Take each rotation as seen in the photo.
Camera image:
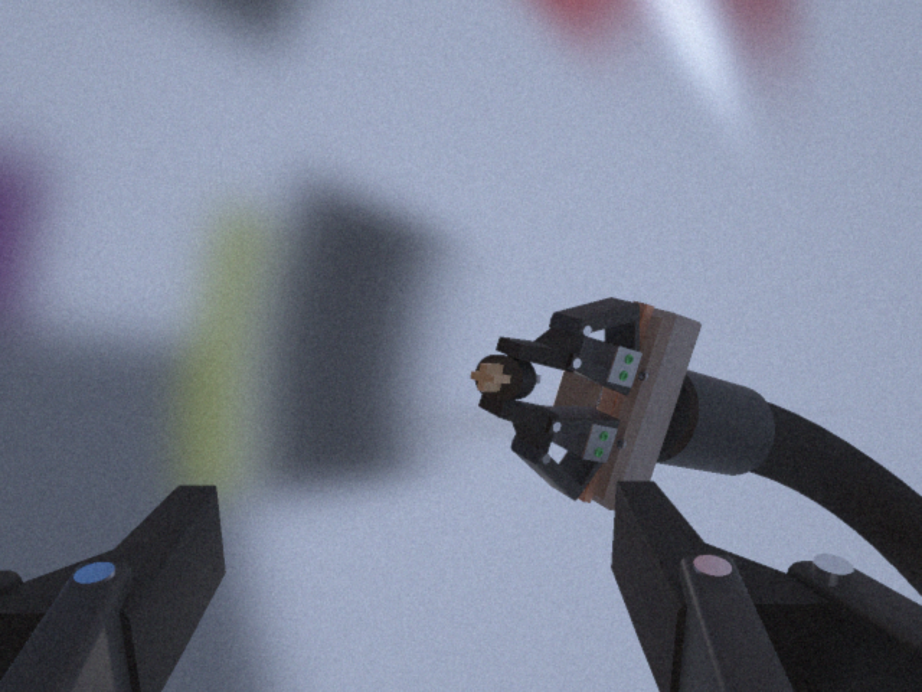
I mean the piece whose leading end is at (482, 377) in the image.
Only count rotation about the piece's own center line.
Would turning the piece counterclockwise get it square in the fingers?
no
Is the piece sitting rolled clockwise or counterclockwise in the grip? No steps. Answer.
counterclockwise
